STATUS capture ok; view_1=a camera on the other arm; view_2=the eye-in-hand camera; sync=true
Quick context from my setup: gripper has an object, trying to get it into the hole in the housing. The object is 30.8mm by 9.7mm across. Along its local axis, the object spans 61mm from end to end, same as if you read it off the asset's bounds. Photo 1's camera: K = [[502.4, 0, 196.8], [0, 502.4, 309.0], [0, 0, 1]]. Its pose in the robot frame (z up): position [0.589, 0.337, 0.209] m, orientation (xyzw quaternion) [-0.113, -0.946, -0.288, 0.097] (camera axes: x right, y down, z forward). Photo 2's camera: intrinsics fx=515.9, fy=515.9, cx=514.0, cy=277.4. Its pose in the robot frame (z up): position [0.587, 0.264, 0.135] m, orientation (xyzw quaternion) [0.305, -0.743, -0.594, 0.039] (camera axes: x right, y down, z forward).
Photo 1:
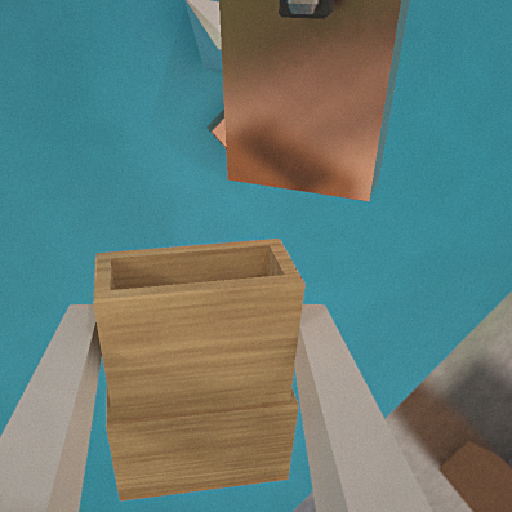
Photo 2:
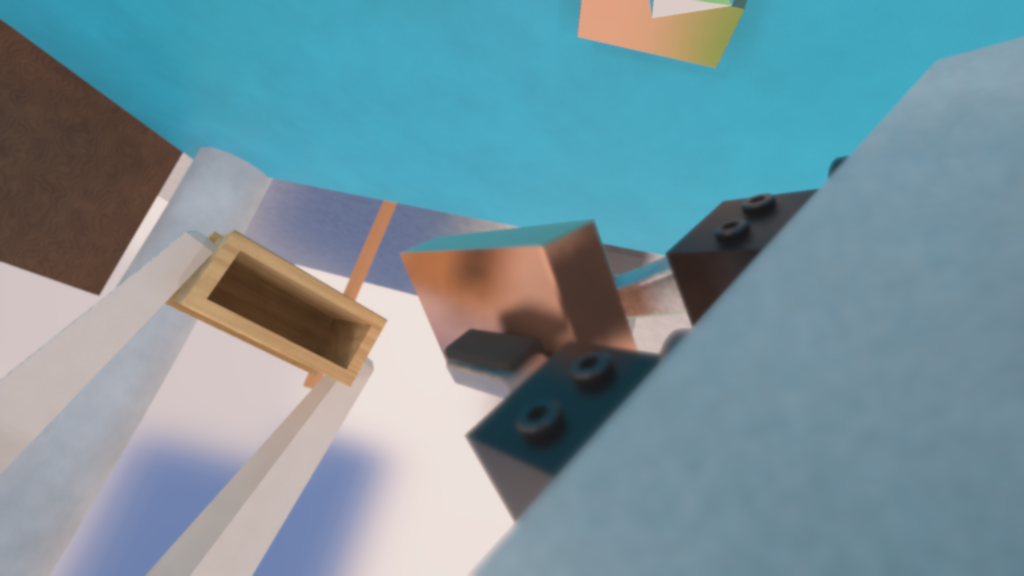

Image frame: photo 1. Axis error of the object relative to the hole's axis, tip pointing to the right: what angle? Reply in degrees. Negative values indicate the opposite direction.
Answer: 3

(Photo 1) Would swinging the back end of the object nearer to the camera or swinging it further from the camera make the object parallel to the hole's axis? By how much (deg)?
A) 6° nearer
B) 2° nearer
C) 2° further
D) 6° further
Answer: D

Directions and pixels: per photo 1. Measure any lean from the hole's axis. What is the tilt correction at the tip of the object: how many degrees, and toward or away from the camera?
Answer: 6° toward the camera

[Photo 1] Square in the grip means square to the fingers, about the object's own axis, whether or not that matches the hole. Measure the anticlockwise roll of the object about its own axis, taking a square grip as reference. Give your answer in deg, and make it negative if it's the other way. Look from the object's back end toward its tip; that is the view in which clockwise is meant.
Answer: -7

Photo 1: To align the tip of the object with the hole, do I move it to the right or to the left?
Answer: Left

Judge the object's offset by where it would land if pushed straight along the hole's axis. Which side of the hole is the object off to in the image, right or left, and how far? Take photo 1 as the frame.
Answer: Right, 21 mm

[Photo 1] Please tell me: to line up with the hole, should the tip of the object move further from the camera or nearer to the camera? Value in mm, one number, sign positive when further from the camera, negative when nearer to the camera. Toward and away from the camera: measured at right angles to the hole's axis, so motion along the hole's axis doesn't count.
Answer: -23

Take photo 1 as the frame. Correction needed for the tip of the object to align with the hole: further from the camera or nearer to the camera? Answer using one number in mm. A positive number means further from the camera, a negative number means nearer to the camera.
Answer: -23

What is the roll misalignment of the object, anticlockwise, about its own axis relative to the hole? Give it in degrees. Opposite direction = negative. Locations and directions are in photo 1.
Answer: -34

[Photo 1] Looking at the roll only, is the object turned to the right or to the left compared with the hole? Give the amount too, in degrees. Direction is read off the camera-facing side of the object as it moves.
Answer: 34° left
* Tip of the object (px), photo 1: (301, 180)
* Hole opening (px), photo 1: (195, 266)
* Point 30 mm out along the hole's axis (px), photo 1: (191, 105)
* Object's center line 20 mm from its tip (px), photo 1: (307, 85)
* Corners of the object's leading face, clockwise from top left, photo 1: (244, 162), (379, 180), (368, 202), (227, 181)
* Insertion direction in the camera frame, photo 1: [0.02, 0.81, 0.59]
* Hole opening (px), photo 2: (296, 313)
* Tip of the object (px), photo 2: (442, 304)
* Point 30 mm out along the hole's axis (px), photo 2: (339, 321)
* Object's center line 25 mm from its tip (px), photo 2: (488, 313)
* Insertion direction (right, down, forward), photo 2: [-0.59, 0.01, 0.81]
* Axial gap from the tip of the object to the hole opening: 9 mm
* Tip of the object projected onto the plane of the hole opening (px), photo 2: (425, 302)
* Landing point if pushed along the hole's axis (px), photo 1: (297, 217)

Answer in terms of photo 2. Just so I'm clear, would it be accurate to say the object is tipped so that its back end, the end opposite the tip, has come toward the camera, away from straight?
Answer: Yes

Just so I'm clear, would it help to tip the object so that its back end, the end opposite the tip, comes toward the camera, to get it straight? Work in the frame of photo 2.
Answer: No

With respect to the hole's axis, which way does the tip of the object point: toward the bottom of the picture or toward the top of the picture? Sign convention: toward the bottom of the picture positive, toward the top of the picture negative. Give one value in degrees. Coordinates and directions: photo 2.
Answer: -3

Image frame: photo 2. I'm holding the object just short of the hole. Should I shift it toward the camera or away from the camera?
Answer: I should shift it toward the camera.

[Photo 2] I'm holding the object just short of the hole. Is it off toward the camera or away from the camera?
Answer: It's off away from the camera.
